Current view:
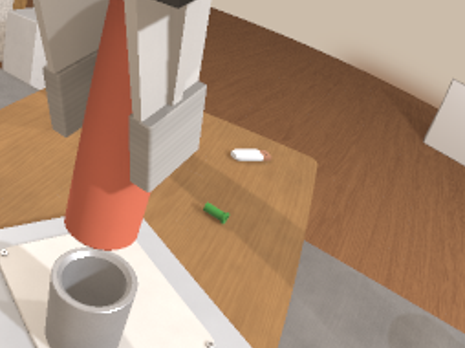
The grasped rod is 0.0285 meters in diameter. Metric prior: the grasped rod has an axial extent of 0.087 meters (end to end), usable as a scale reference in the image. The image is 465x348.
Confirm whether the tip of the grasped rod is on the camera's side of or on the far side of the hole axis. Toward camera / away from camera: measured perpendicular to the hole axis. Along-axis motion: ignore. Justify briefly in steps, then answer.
Lower end at (100, 229), hole at (94, 277)
Gap along the axis ≈ 31.0 mm
Pushed straight in, it lands at (89, 282)
Its miss has a component of 5.7 px towards the camera
Scale that way ≈ 1.7 px/mm
Offset = 5.7 / 1.7 = 3.4 mm
=> Camera's side
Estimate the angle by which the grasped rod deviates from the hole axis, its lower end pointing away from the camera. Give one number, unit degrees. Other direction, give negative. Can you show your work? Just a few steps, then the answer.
If it were straight, the grasped rod would be seen about 49° from end-on
It's seen about 53° from end-on
Its rear end leans 53 - 49 = 4° away from the camera, so its lower end points towards the camera
=> -4
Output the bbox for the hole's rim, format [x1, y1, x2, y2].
[61, 253, 127, 303]
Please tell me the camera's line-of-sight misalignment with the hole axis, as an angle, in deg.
42
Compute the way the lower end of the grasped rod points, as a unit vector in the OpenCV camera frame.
[-0.23, 0.87, 0.44]
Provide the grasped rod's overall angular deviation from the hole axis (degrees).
5
